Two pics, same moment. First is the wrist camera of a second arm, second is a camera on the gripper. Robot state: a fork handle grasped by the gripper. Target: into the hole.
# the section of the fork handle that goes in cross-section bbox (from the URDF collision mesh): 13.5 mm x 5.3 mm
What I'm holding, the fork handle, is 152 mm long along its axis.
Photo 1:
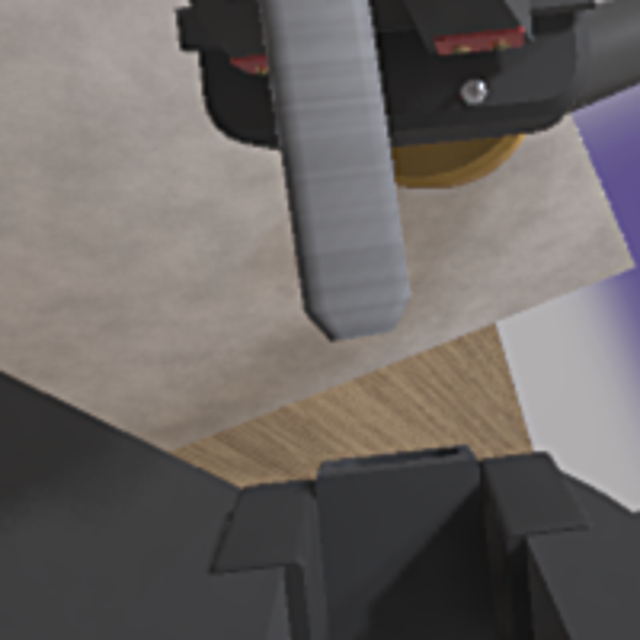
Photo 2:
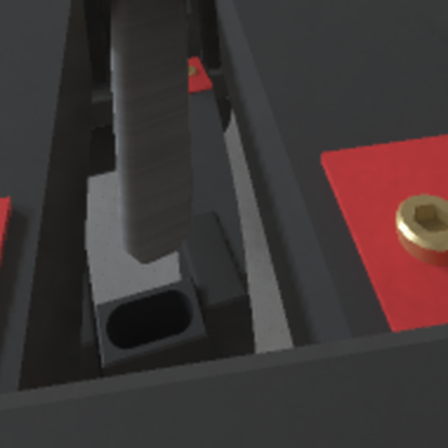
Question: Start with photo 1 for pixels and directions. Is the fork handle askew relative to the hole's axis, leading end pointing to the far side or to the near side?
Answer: Far side
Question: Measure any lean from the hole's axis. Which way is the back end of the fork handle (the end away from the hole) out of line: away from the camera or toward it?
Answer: Toward it
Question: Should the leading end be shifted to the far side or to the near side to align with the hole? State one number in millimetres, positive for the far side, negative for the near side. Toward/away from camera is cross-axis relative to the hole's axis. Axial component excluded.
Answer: -0.3
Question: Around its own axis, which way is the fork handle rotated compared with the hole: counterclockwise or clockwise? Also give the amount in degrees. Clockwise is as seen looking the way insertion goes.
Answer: Counterclockwise, 11.0°
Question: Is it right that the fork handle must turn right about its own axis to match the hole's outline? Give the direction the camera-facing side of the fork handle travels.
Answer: No
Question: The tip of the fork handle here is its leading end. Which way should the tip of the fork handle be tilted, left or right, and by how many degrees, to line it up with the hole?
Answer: Left, 2.6 degrees
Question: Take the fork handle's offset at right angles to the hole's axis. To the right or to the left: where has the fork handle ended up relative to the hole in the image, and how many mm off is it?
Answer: To the left, 2.6 mm
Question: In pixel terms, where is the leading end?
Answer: (362, 336)
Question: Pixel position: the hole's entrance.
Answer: (395, 457)
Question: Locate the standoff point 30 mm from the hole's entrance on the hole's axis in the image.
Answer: (371, 215)
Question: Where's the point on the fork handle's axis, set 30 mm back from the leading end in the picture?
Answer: (327, 96)
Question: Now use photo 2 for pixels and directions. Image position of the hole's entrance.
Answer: (150, 318)
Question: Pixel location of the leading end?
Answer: (158, 250)
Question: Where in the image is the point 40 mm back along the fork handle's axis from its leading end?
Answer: (149, 49)
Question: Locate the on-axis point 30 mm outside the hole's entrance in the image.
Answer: (137, 186)
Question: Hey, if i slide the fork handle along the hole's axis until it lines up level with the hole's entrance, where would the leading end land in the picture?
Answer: (164, 315)
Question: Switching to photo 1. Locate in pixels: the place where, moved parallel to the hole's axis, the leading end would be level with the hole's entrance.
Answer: (374, 460)
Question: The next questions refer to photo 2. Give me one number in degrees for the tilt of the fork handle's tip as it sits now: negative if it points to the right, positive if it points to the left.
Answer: +2.2°
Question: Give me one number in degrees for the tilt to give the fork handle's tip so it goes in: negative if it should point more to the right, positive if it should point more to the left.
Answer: -2.2°
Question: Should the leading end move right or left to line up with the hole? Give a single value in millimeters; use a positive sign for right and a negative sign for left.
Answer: -2.6
